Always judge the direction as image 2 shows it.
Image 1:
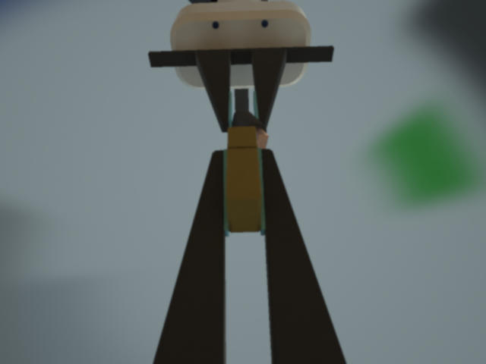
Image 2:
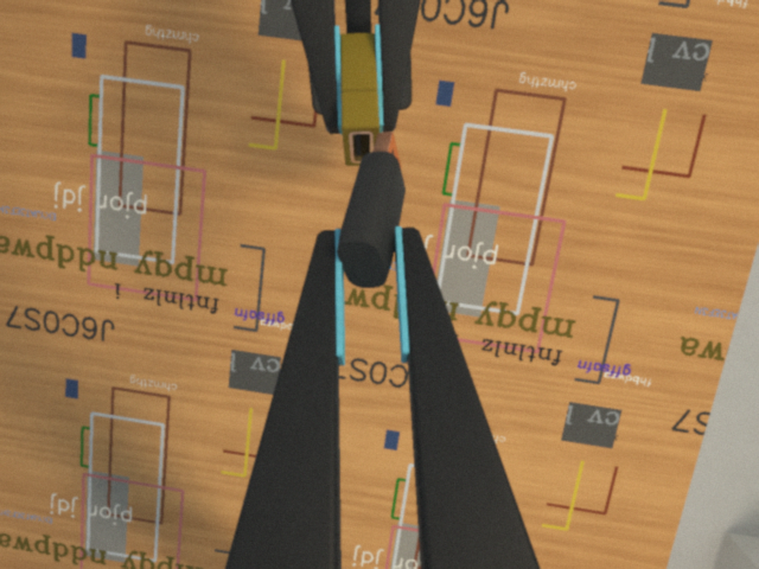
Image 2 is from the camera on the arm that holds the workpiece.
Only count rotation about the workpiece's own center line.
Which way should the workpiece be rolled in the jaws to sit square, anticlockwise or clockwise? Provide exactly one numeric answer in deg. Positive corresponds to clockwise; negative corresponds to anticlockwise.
13
